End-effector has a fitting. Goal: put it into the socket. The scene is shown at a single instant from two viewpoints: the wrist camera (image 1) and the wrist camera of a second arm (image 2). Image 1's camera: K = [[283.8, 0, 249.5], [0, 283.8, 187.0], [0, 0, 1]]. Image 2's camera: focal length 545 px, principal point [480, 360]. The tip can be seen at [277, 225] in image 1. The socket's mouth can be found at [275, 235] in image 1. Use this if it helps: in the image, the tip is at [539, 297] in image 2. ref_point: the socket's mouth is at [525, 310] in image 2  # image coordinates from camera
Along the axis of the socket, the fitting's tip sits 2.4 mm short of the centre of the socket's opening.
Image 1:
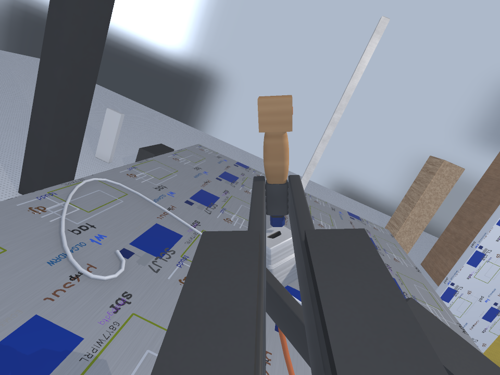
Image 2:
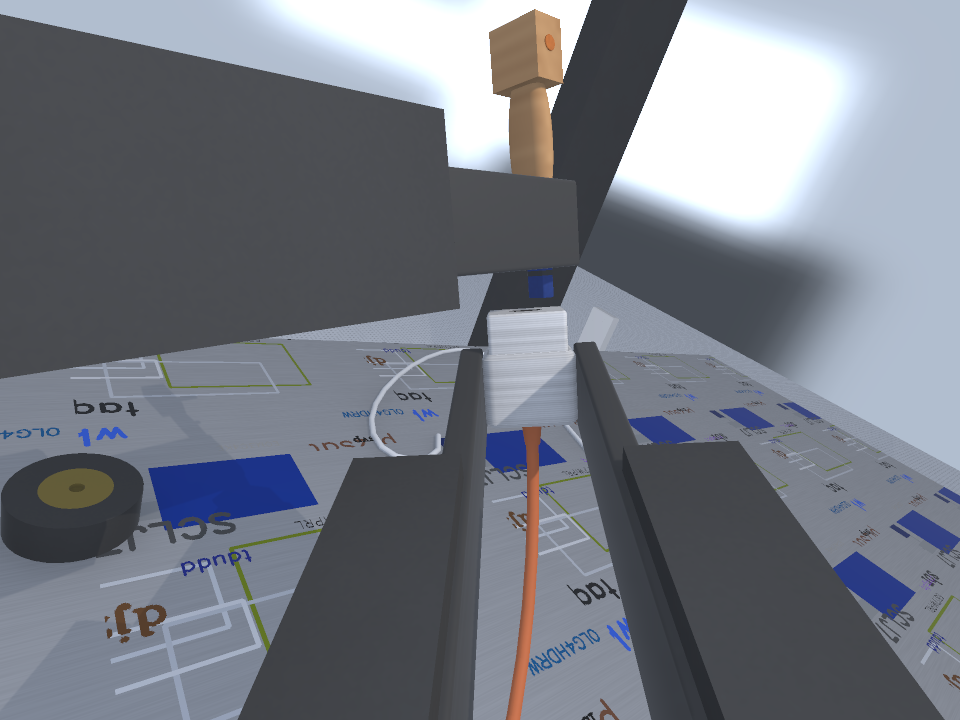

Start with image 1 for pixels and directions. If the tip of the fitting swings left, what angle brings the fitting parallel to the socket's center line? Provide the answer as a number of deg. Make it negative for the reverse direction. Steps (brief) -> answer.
Tip at [277, 225]
50 mm back along its center line: [275, 109]
If it were straight, that would be at [276, 109]
The difference has a component of 1.2 px left
At about 2.73 px/mm, that's 1.2 / 2.73 = 0.4 mm
Its tail end leans asin(0.4 / 50) = 0° that way
Final answer: 0
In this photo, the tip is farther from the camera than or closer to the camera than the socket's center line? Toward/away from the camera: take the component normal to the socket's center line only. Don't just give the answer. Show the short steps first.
Image 1: tip at [277, 225], socket at [275, 235]
Image 2: tip at [539, 297], socket at [525, 310]
Let g be the gap along the axis, d the offset away from image 1's camera, and s the offset to the right in image 1
s ≈ 1.1 mm
In image 1 it looks 4.0 mm out along the axis: 0.83 g + 0.56 d = 4.0
In image 2 it looks 3.1 mm across the axis (right is positive): 0.64 d + 0.77 s = 3.1
Solving: g = 2.4 mm, d = 3.5 mm
Final answer: farther
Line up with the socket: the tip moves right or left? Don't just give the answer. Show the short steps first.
Tip at [277, 225], socket at [275, 235]
Gap along the axis ≈ 2.4 mm
Pushed straight in, it lands at [277, 230]
Its miss has a component of 2.4 px right
Scale that way ≈ 2.29 px/mm
Offset = 2.4 / 2.29 = 1.0 mm
Final answer: left
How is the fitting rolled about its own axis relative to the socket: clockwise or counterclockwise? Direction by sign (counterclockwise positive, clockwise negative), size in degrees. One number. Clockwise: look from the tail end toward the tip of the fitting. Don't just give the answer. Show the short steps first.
Across its tip, its midline runs from [270, 225] to [284, 225]
Matched to the socket, that would run from [272, 228] to [282, 223]
So it's rolled about 42° clockwise
Final answer: -42
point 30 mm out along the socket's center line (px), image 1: [274, 170]
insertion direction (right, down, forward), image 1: [0.05, 0.91, 0.41]
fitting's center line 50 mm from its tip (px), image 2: [525, 50]
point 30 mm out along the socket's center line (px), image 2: [518, 165]
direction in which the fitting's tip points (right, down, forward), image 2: [0.08, 0.98, 0.17]
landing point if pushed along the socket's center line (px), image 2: [539, 308]
